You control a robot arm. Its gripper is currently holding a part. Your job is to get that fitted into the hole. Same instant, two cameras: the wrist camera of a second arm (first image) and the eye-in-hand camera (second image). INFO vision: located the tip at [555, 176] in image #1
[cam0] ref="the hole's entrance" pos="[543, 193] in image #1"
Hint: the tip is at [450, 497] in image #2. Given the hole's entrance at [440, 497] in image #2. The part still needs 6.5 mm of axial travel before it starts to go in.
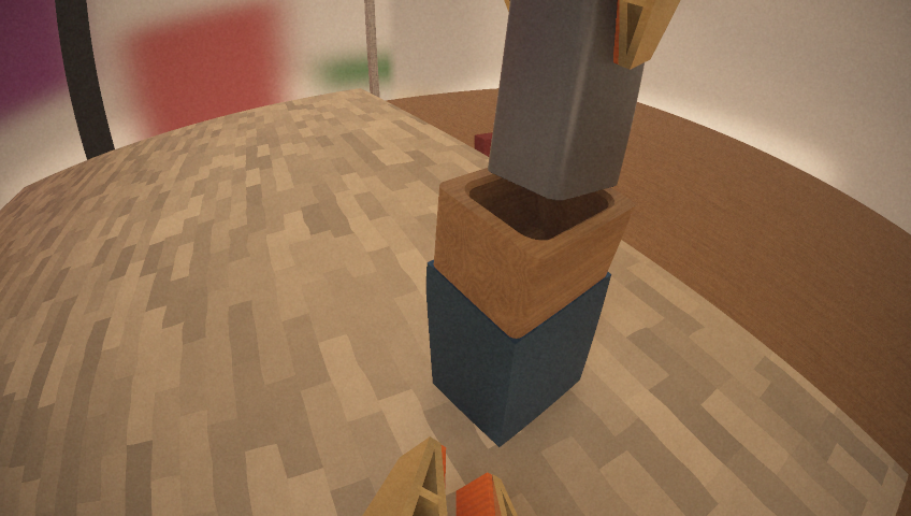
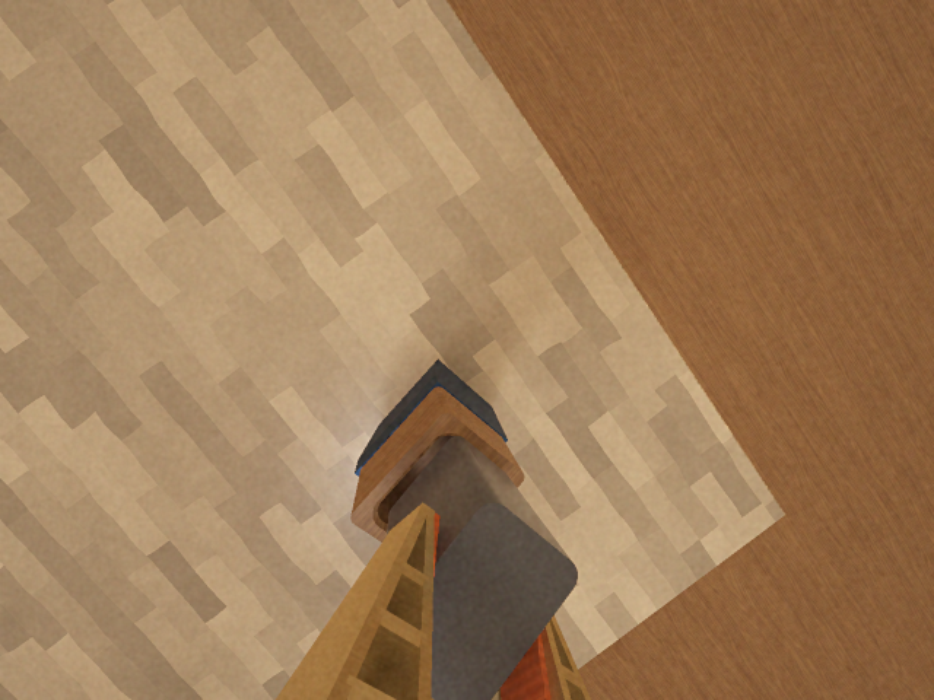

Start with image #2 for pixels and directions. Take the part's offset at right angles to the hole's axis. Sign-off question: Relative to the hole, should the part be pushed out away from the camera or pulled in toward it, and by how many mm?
Out away from the camera, 3 mm

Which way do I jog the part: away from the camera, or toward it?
away

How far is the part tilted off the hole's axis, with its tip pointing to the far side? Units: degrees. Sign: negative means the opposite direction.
+10.2

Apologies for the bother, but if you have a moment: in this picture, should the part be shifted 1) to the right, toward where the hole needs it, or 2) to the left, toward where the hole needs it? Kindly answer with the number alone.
2

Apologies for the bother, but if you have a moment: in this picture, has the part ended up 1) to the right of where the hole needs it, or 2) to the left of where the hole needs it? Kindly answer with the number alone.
1
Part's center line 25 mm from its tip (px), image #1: [568, 114]
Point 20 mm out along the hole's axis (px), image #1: [554, 147]
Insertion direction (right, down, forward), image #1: [-0.09, 0.75, 0.65]
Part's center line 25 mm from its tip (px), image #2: [457, 523]
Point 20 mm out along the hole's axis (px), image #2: [445, 525]
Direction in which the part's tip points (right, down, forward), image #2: [-0.17, 0.01, 0.99]
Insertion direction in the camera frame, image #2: [-0.18, -0.17, 0.97]
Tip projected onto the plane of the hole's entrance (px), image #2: [448, 489]
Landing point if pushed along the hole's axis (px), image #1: [552, 190]

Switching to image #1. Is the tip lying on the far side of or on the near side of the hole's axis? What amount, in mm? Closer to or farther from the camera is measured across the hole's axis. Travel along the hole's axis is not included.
4 mm to the far side

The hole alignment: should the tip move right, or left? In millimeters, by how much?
3 mm left
